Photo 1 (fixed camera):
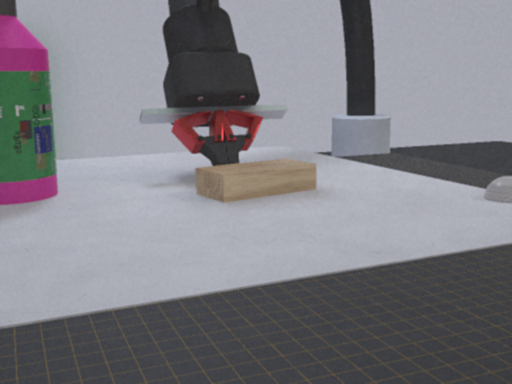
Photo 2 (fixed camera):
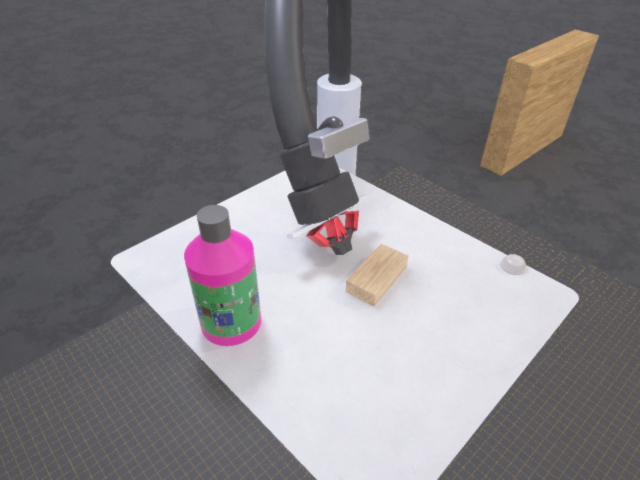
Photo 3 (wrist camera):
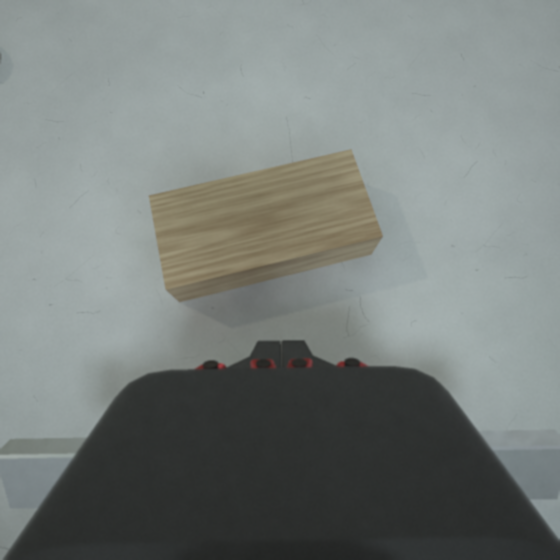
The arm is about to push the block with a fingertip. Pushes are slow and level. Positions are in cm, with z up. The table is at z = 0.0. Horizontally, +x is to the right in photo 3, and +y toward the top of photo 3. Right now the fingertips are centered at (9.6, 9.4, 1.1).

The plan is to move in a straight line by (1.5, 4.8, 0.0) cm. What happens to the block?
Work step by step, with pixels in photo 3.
The push goes from (281, 361) to (319, 231).
In photo 3, it goes mostly up.
The center of mass is at (264, 226).
The push's line passes right of the center of mass.
Pushing up, right of the center of mass, turns it counterclockwise.
Answer: It slides, and turns counterclockwise by about 25° (seen from above).
